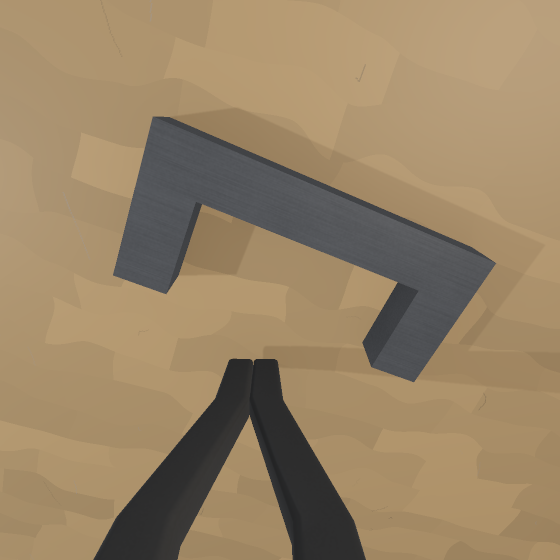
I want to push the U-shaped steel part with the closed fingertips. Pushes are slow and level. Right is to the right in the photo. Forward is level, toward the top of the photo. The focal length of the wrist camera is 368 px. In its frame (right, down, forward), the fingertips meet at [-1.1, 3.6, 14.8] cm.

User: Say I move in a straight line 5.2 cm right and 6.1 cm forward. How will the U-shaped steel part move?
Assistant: It slides, and turns counterclockwise by about 20° (seen from above).

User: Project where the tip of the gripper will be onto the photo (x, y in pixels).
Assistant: [403, 221]

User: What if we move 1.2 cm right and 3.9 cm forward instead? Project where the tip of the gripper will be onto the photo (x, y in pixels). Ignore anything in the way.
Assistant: [284, 280]

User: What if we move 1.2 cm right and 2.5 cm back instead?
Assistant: [282, 418]
